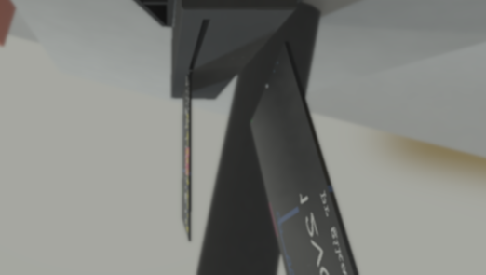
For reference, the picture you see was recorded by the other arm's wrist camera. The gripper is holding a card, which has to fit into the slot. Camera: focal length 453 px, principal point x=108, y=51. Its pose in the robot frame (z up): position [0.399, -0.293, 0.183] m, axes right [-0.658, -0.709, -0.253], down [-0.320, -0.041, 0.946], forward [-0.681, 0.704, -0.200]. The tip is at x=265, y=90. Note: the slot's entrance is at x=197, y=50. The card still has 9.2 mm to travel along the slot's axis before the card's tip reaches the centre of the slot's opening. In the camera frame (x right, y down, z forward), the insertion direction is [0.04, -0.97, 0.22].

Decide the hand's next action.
Swing the card's back end 10° left and 13° farther from the camera, pivoting on its tip. Move the card 17 mm left and 8 mm closer to the camera. Then slide it straight in.
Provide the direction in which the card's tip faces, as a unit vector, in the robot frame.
[0.01, 0.42, -0.91]
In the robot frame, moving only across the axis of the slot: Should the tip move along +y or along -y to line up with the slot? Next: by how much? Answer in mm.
11 mm +y
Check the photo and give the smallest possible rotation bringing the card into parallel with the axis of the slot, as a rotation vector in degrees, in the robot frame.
[-15, -6, -3]
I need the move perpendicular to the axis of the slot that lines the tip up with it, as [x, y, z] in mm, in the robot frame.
[14.7, 11.1, 3.8]
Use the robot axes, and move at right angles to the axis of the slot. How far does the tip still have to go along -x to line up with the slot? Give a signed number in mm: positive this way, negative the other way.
-15
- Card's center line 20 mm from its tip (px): x=285, y=166
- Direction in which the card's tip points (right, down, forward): [-0.08, -0.88, 0.47]
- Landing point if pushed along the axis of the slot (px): x=264, y=55
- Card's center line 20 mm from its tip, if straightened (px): x=268, y=168
